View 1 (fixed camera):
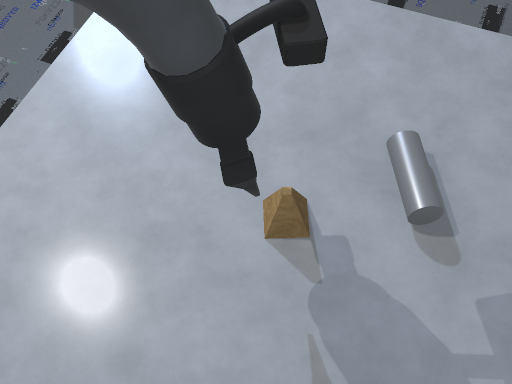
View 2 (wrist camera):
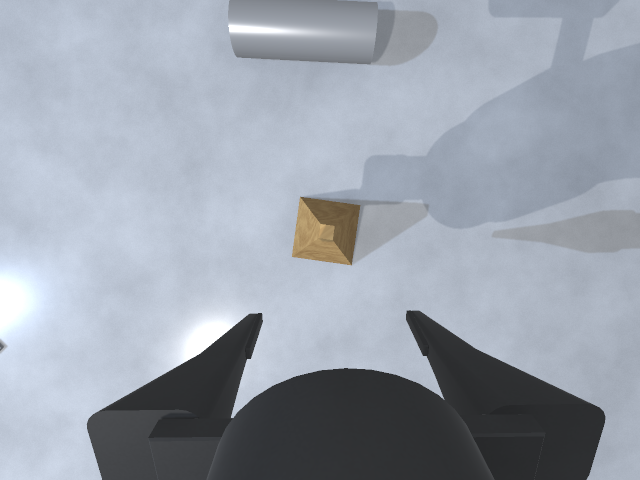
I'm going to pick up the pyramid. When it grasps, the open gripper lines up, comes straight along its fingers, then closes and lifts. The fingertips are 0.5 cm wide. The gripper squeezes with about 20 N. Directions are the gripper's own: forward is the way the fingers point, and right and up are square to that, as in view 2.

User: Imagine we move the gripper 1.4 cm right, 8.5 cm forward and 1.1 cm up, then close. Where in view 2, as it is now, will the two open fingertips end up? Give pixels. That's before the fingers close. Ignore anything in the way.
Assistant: (303, 237) and (396, 236)

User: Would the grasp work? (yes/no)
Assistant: yes

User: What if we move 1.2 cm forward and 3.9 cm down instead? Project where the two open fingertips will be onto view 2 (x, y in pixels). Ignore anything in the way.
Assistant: (272, 372) and (395, 370)

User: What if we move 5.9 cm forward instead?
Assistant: (279, 267) and (382, 265)
